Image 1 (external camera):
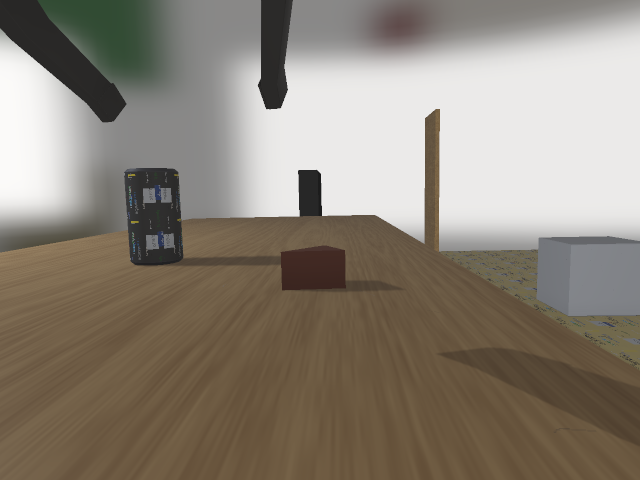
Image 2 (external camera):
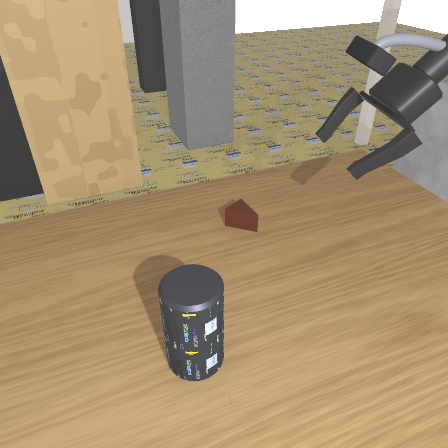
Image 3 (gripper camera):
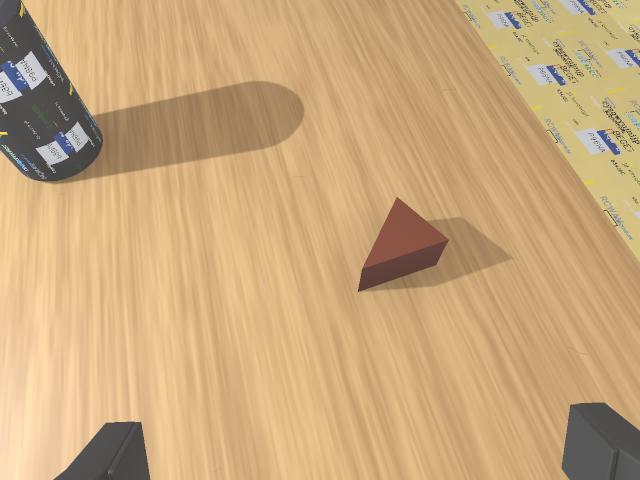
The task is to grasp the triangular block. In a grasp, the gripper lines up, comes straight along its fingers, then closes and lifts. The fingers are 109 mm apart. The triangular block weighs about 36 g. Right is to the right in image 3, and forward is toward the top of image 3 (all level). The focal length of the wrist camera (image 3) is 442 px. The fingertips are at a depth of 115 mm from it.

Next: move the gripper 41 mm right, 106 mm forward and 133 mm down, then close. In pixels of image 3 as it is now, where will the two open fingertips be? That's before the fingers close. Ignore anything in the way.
[314, 284] and [483, 278]

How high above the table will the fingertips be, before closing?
11 mm

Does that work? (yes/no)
yes
